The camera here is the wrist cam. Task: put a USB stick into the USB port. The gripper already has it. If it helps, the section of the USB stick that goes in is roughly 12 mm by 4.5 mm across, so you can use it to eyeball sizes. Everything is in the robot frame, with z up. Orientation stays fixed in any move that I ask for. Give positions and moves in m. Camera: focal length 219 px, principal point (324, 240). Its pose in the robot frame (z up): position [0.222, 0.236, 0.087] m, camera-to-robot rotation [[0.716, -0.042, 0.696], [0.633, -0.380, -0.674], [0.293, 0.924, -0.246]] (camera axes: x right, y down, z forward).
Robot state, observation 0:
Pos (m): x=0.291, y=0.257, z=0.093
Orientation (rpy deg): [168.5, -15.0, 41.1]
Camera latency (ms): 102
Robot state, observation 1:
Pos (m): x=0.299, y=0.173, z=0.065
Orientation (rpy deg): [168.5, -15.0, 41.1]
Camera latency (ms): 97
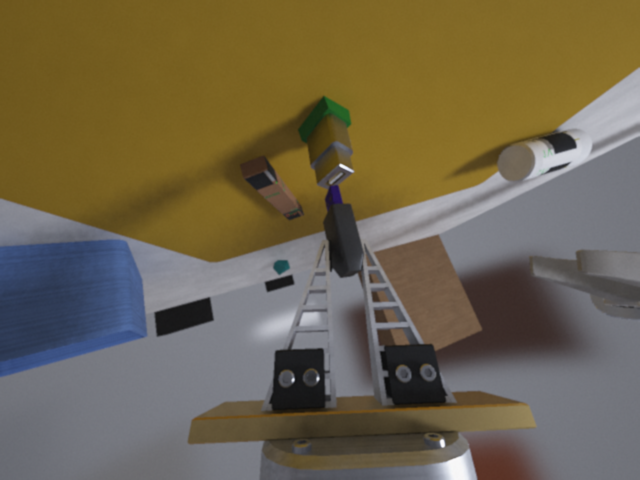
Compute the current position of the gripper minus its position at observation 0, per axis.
x=0.008, y=-0.084, z=-0.028

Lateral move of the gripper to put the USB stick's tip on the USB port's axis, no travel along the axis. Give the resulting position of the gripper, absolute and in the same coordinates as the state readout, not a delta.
x=0.302, y=0.175, z=0.066

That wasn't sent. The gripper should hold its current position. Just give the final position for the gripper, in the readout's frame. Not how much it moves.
x=0.299, y=0.173, z=0.065
